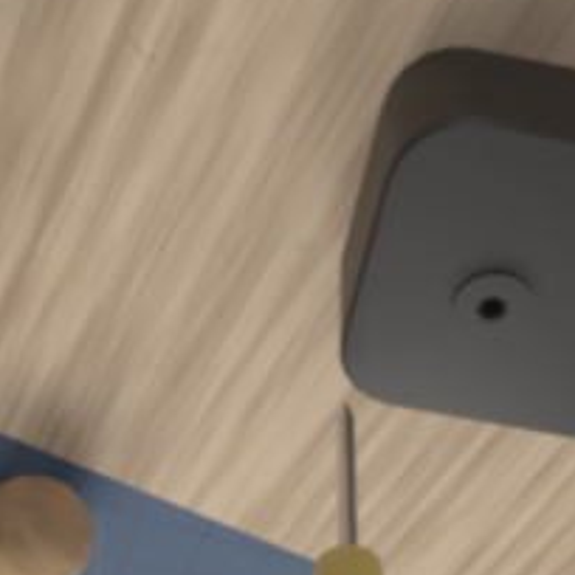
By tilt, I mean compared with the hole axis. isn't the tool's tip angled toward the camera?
yes
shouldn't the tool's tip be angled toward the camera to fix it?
no
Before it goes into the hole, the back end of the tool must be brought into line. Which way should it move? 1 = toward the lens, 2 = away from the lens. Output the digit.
1
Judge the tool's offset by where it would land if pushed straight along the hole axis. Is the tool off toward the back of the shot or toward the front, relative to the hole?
Toward the back
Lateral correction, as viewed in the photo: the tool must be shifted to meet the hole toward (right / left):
Right
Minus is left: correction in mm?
22.3 mm
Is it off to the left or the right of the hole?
left
